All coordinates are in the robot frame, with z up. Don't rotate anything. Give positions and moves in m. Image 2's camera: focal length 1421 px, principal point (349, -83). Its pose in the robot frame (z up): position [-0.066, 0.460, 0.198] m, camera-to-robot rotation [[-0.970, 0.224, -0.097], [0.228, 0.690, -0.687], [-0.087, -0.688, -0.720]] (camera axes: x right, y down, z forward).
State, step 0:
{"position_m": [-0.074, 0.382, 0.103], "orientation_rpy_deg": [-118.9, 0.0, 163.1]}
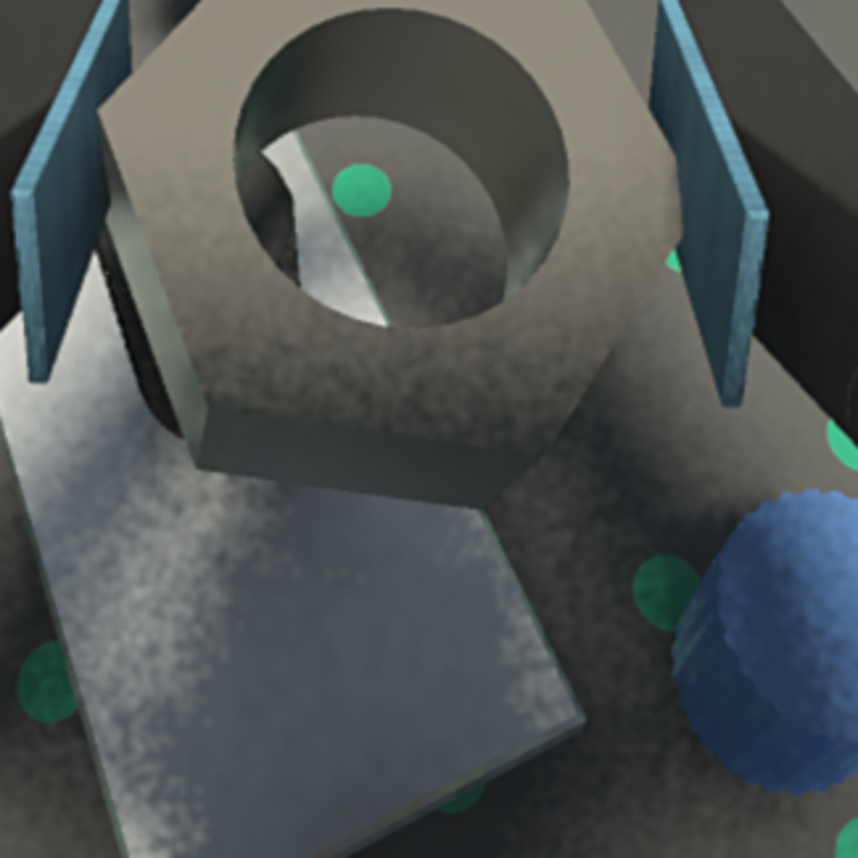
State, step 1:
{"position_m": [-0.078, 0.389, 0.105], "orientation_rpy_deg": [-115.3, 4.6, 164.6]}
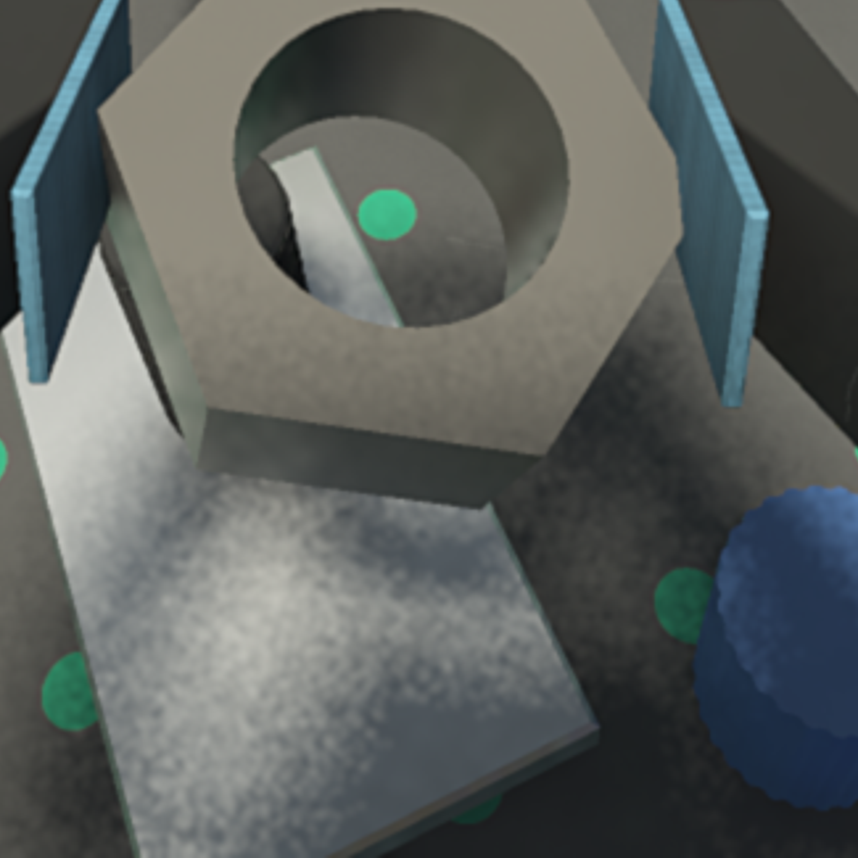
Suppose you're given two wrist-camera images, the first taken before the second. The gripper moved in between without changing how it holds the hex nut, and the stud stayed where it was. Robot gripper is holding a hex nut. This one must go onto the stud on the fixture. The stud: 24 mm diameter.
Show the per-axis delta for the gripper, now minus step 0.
[-0.004, 0.007, 0.002]
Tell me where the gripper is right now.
[-0.078, 0.389, 0.105]
